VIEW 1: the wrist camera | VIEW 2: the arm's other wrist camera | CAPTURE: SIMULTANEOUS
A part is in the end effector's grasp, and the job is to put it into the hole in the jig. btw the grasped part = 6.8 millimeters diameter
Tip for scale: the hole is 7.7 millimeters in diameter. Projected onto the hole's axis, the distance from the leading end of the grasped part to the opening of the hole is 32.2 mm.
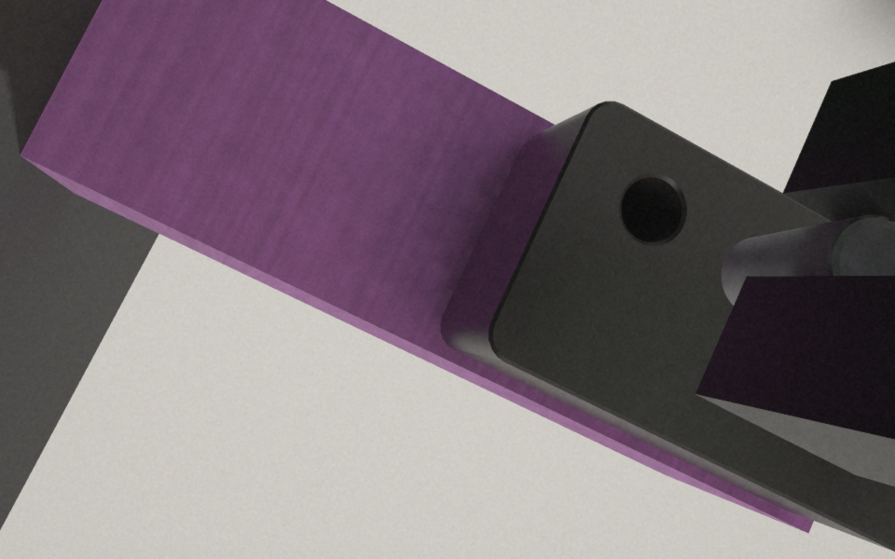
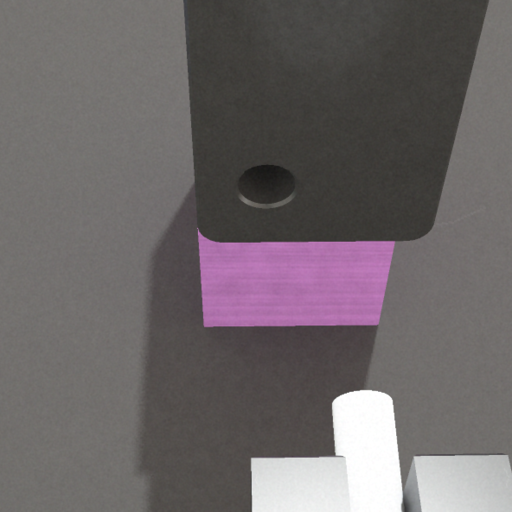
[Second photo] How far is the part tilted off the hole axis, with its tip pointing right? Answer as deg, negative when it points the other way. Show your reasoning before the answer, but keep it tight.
Tip at (362, 403)
10 mm back along its center line: (369, 490)
If it were straight, that would be at (370, 487)
The difference has a component of 0.7 px left
At about 9.49 px/mm, that's 0.7 / 9.49 = 0.1 mm
Its tail end leans asin(0.1 / 10) = 1° that way, so its tip points right
So: +1
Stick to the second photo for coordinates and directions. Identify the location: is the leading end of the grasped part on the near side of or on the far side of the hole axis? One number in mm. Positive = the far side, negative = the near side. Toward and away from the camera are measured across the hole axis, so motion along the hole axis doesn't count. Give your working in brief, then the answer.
The second photo: tip at (362, 403), hole at (266, 187)
The first photo: tip at (759, 276), hole at (653, 209)
Let g be the gap along the axis, d the offset away from the second photo's camera, and s the offset to the right in the second photo
s ≈ 9.7 mm
In the second photo it looks 24.7 mm out along the axis: 0.73 g + 0.68 d - 0.04 s = 24.7
In the first photo it looks 7.6 mm out along the axis: 0.43 g - 0.77 d - 0.47 s = 7.6
Solving: g = 32.3 mm, d = 2.2 mm
So: +2.2
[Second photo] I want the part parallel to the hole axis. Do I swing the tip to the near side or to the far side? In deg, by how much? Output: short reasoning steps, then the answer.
Tip at (362, 403)
10 mm back along its center line: (369, 490)
If it were straight, that would be at (370, 487)
The difference has a component of 3.2 px to the far side
At about 3.98 px/mm, that's 3.2 / 3.98 = 0.8 mm
Its tail end leans asin(0.8 / 10) = 5° that way, so its tip points to the near side
So: Far side, 5°
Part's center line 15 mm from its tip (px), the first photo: (859, 265)
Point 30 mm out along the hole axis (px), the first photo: (800, 181)
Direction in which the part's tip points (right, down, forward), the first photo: [-0.15, 0.05, 0.99]
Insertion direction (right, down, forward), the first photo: [-0.22, 0.01, 0.98]
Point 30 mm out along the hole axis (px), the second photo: (273, 382)
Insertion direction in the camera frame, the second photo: [-0.02, -0.78, 0.63]
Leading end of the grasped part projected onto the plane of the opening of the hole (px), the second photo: (340, 192)
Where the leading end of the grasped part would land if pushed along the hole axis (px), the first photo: (611, 281)
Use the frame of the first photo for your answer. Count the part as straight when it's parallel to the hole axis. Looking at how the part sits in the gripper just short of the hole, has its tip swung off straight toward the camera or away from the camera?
Its tip has swung 4° away from the camera.
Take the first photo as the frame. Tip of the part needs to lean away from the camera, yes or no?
No
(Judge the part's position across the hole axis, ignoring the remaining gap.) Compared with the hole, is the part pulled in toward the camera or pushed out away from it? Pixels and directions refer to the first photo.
Pulled in
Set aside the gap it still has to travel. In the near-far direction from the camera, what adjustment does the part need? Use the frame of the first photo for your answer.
Move it farther from the camera.
